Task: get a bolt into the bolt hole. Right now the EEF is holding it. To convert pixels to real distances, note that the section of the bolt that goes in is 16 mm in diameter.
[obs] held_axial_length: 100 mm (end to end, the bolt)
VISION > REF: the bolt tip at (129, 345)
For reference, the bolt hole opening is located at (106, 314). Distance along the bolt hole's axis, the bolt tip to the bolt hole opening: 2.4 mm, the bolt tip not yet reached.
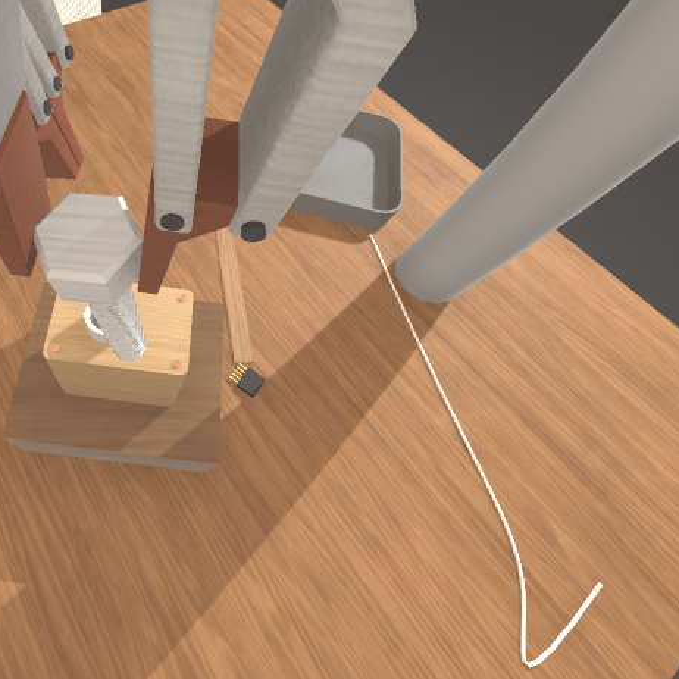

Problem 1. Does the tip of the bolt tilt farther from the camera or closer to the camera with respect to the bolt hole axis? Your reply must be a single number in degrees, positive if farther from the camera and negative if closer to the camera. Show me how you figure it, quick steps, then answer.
If it were straight, the bolt would be seen about 20° from end-on
It's seen about 17° from end-on
Its rear end leans 20 - 17 = 3° closer to the camera, so its tip points farther from the camera
So: 3
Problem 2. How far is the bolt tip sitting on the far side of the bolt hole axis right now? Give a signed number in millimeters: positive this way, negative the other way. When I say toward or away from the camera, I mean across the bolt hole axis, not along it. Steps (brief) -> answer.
Tip at (129, 345), bolt hole at (106, 314)
Gap along the axis ≈ 2.4 mm
Pushed straight in, it lands at (129, 347)
Its miss has a component of 34.7 px closer to the camera
Scale that way ≈ 1.96 px/mm
Offset = 34.7 / 1.96 = 17.7 mm
So: -17.7
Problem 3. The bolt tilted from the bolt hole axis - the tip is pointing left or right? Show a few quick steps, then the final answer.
Tip at (129, 345)
50 mm back along its center line: (114, 306)
If it were straight, that would be at (129, 297)
The difference has a component of 16.1 px left
At about 2.81 px/mm, that's 16.1 / 2.81 = 5.7 mm
Its rear end leans asin(5.7 / 50) = 7° that way, so its tip points right
So: Right
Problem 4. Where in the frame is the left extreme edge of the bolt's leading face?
(114, 347)
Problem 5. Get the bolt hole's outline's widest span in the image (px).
35
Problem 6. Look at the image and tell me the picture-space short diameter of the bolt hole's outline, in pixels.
31
